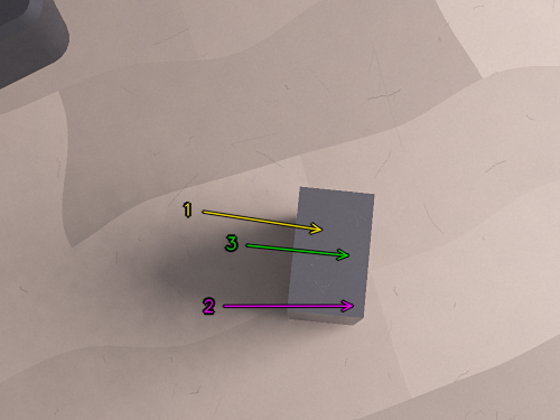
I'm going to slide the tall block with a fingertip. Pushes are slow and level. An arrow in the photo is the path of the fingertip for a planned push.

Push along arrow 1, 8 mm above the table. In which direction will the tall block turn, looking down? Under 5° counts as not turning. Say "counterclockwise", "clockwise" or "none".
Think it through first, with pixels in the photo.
The push goes from [203, 211] to [320, 229].
In the photo, it goes mostly right.
The center of mass is at [328, 261]. Projected to the push's height, it's at [326, 267].
The push's line passes above the center of mass.
Pushing right, above the center of mass, turns it clockwise.
Answer: clockwise
